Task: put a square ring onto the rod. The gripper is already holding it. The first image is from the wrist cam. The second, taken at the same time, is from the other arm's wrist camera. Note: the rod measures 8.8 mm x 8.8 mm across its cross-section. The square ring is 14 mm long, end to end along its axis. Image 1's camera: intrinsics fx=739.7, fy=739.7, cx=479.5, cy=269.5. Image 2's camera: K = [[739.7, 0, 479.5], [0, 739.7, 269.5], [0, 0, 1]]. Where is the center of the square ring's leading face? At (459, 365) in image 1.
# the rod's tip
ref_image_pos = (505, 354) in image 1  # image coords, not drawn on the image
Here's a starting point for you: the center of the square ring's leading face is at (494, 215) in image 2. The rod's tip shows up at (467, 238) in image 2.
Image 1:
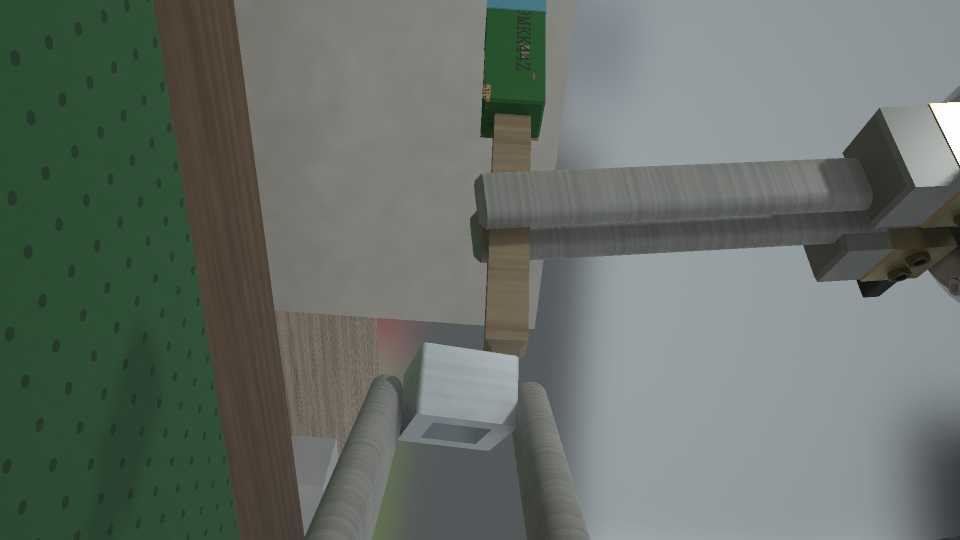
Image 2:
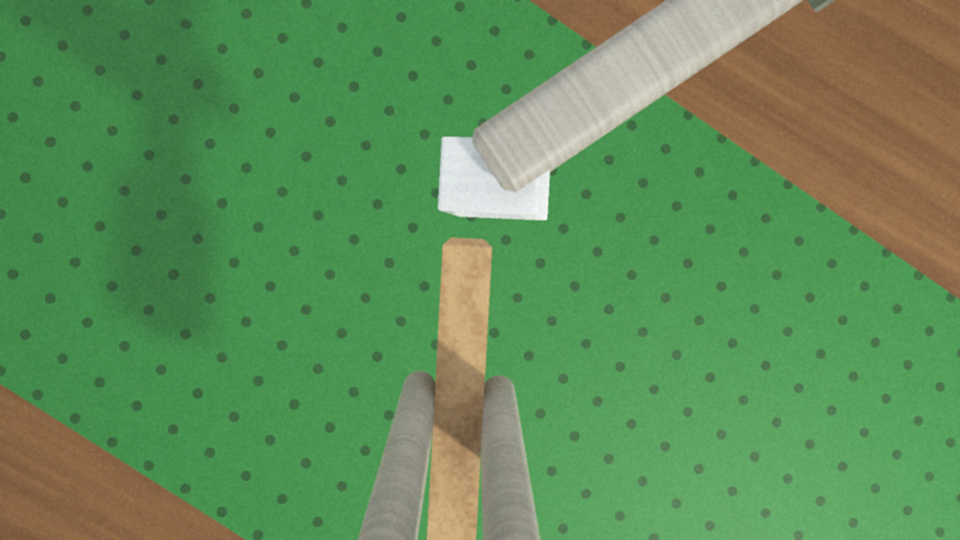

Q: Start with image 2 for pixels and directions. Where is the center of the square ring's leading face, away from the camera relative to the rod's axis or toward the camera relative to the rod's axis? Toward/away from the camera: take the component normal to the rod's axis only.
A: away
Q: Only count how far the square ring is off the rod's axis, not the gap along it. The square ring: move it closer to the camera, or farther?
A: Closer
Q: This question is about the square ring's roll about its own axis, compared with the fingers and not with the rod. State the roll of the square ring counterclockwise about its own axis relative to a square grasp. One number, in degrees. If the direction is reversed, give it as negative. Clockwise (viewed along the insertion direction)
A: -13.6
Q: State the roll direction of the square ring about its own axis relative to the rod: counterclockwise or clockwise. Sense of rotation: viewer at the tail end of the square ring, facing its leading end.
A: clockwise
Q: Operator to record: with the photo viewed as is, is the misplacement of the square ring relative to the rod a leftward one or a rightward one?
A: Rightward
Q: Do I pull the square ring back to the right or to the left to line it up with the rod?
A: left
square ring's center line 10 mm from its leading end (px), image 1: (456, 414)
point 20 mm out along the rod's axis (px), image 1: (502, 449)
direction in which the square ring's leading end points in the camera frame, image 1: [0.04, -0.88, 0.47]
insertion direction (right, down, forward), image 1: [0.04, -0.88, 0.47]
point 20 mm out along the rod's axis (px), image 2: (473, 130)
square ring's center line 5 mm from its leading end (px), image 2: (496, 190)
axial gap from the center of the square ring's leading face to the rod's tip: 5 mm
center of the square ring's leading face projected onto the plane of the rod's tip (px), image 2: (493, 241)
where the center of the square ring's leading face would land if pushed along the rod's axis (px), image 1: (460, 341)
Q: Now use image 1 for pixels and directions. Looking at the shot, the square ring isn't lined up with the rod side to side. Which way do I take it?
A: Right
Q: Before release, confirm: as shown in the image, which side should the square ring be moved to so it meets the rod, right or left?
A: Right
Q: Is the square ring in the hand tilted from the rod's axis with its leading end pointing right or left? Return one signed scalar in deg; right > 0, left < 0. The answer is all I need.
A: 0.0
